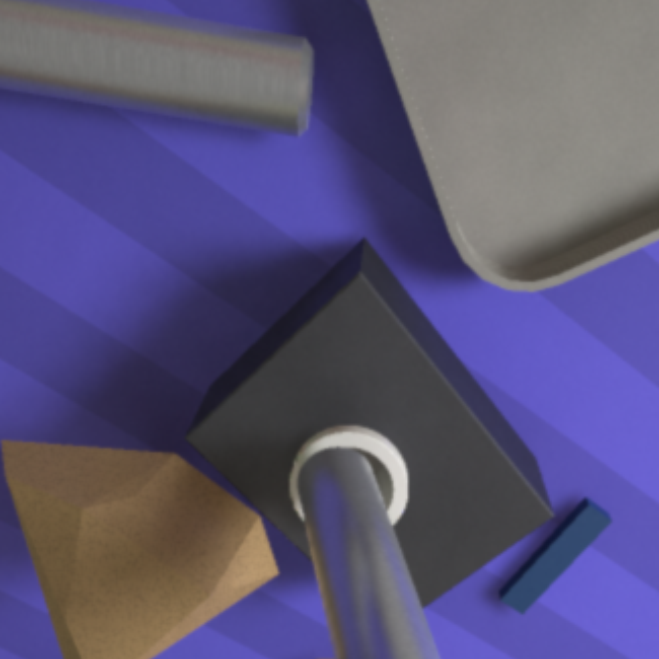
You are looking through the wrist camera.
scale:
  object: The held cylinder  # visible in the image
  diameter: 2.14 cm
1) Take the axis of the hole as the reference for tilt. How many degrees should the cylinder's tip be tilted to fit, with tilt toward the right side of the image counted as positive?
11°
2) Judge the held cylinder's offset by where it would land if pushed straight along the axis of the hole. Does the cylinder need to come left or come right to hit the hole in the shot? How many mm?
Right, 4 mm
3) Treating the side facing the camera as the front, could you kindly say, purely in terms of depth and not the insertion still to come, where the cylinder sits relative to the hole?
In front of it
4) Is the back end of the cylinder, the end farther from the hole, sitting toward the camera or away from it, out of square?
Away from it
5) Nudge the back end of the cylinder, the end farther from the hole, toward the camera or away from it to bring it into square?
Toward the camera
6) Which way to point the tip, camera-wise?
Away from the camera.
